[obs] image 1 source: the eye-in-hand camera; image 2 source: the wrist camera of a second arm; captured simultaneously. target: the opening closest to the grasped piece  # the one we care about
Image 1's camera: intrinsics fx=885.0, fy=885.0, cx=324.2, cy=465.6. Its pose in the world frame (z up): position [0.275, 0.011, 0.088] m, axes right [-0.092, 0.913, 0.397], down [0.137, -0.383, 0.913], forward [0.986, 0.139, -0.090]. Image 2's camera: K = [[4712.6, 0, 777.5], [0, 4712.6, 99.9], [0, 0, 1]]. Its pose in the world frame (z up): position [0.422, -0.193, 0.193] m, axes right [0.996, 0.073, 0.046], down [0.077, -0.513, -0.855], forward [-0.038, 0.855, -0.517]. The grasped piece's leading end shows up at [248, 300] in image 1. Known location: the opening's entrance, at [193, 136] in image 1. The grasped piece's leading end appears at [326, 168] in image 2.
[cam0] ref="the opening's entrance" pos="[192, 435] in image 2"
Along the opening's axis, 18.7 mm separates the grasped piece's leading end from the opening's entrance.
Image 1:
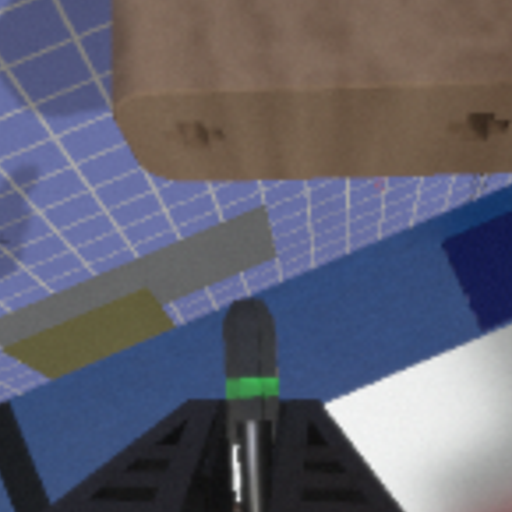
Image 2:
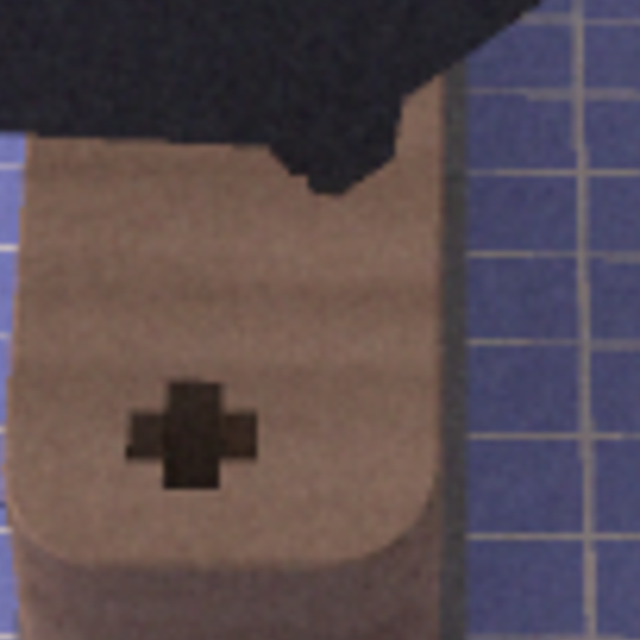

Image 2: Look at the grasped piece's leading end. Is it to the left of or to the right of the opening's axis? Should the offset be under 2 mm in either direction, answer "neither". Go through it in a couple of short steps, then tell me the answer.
Tip at [326, 168], opening at [192, 435]
Gap along the axis ≈ 18.7 mm
Pushed straight in, it lands at [330, 353]
Its miss has a component of 141.2 px to the right
Scale that way ≈ 17.29 px/mm
Offset = 141.2 / 17.29 = 8.2 mm
So: Right
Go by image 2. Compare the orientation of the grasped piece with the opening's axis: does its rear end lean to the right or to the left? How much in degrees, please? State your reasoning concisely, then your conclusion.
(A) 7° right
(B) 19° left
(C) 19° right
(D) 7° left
Tip at [326, 168]
10 mm back along its center line: [345, 56]
If it were straight, that would be at [324, 59]
The difference has a component of 21.8 px to the right
At about 18.67 px/mm, that's 21.8 / 18.67 = 1.2 mm
Its rear end leans asin(1.2 / 10) = 7° that way, so its tip points to the left
So: A
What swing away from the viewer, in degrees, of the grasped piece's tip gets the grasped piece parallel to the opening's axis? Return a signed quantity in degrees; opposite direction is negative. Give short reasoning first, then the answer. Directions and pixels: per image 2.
If it were straight, the grasped piece would be seen about 36° from end-on
It's seen about 38° from end-on
Its rear end leans 38 - 36 = 2° away from the viewer, so its tip points toward the viewer
So: 2
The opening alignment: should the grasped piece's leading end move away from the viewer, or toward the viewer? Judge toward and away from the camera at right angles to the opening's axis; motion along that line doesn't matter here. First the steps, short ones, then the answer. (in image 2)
Image 2: tip at [326, 168], opening at [192, 435]
Image 1: tip at [248, 300], opening at [193, 136]
Let g be the gap along the axis, d the offset away from image 2's camera, and s the offset to the right in image 2
s ≈ 8.2 mm
In image 2 it looks 14.2 mm out along the axis: 0.54 g + 0.84 d - 0.02 s = 14.2
In image 1 it looks 19.8 mm out along the axis: 0.9 g - 0.1 d + 0.42 s = 19.8
Solving: g = 18.7 mm, d = 5.1 mm
So: Toward
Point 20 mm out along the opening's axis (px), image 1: [194, 294]
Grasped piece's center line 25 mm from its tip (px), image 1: [258, 490]
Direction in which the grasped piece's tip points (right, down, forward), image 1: [-0.05, -1.00, -0.03]
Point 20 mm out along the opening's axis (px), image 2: [179, 238]
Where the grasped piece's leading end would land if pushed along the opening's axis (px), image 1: [246, 161]
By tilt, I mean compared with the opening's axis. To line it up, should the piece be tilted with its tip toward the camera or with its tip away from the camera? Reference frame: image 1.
Tilt it 6° with its tip away from the camera.
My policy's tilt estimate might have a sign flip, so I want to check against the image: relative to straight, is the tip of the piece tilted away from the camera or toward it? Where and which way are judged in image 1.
The tip is tilted toward the camera.
